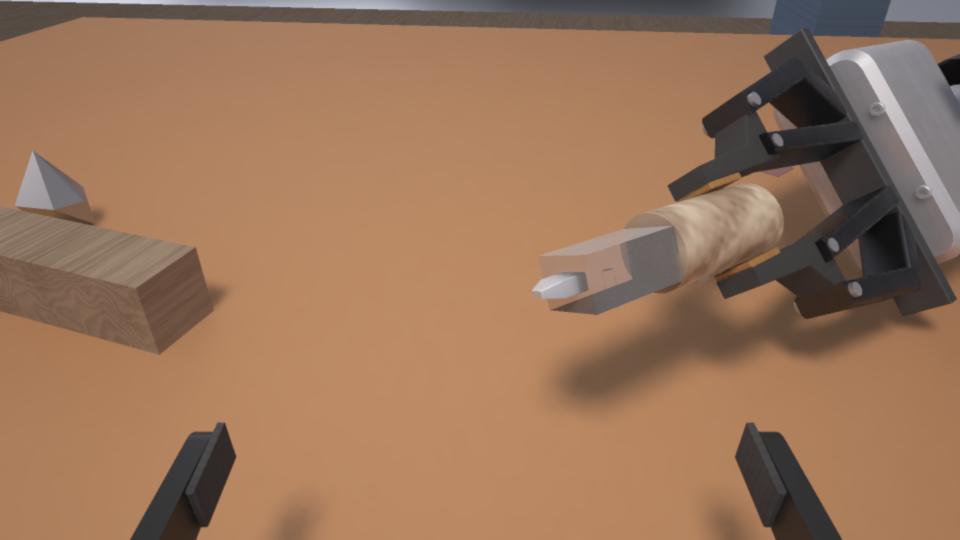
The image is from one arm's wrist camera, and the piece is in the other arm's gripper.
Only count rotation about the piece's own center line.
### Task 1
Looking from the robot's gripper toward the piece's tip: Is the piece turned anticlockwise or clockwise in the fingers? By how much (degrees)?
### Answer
anticlockwise, 19°
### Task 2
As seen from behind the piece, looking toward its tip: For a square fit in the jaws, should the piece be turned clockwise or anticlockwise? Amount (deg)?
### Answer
clockwise, 19°
